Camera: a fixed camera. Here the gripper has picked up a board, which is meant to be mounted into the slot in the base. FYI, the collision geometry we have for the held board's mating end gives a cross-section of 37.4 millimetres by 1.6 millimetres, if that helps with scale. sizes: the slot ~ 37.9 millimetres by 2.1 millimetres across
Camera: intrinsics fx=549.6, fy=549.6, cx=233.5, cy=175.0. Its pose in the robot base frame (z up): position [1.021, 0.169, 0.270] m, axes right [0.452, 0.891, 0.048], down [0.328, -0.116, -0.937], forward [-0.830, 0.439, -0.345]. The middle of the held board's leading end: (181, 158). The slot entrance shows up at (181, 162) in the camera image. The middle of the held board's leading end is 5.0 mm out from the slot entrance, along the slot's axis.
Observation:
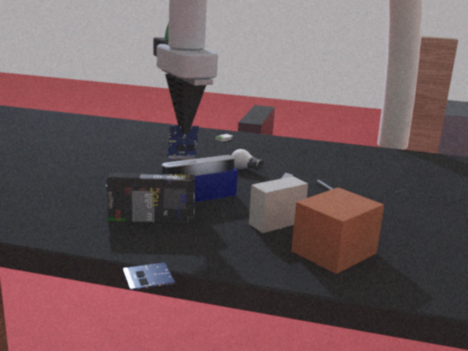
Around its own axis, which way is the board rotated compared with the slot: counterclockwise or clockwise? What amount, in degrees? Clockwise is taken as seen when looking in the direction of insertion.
0 degrees

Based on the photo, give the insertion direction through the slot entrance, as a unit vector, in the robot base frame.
[0.00, 0.00, -1.00]

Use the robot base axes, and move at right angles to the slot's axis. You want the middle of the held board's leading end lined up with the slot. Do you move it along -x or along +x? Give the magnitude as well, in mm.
Can't tell exactly from this view: somewhere between 1.0 mm -x and 10.0 mm +x. A closer look or another angle would help.

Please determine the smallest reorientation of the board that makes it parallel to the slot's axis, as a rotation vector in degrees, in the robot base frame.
[6, 3, 0]

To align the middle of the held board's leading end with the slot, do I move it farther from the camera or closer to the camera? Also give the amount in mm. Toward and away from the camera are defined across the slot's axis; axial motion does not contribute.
Unclear from this view: probably between 10.0 mm closer and 6.0 mm farther. I'd look again from closer, or from another side.

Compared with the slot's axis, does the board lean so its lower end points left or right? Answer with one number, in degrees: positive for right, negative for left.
-4

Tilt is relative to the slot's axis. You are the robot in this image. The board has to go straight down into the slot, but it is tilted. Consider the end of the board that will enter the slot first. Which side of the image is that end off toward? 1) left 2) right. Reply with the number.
1

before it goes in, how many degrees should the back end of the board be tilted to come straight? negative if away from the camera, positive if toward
+5°

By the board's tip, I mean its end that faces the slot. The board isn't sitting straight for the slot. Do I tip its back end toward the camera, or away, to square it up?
Toward

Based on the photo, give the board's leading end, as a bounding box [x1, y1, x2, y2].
[167, 158, 195, 158]

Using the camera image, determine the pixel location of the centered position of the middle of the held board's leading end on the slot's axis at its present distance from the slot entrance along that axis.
(182, 158)

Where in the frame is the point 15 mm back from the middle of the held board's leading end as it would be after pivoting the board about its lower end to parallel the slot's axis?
(181, 146)

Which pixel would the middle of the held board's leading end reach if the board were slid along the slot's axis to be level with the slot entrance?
(181, 162)
